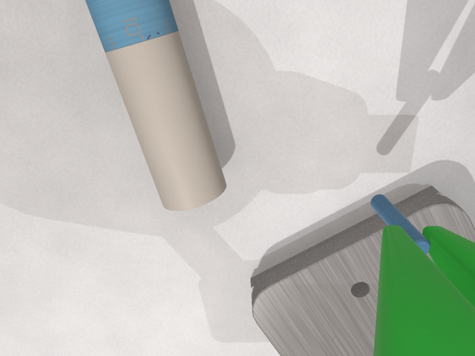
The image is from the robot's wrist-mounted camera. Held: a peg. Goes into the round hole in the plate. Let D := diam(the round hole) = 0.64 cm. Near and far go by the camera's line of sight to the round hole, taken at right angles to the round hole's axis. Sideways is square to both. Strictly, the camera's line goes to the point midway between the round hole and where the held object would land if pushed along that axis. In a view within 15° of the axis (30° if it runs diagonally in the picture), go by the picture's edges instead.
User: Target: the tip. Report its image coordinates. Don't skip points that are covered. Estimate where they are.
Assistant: (378, 201)

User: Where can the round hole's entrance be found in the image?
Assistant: (360, 289)

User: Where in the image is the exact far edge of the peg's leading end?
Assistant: (380, 206)

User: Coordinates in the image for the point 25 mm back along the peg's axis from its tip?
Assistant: (416, 243)

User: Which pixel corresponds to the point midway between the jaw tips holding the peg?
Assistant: (411, 233)

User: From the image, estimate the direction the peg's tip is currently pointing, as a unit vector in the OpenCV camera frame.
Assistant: [-0.09, -0.36, 0.93]

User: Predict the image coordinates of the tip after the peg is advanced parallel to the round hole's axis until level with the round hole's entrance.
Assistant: (376, 198)

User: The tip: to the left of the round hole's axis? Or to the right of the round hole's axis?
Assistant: right

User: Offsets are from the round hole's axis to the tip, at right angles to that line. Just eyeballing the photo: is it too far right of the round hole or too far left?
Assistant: It's too far right.

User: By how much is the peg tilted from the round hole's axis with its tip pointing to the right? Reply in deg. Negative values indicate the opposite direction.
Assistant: -4

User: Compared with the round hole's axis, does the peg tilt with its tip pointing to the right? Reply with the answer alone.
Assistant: no

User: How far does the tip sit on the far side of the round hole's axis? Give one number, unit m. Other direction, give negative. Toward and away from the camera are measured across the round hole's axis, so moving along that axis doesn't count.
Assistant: -0.0288

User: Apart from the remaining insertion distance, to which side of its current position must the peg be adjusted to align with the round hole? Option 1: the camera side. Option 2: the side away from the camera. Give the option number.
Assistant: 2

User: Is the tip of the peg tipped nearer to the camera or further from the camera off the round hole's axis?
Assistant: nearer
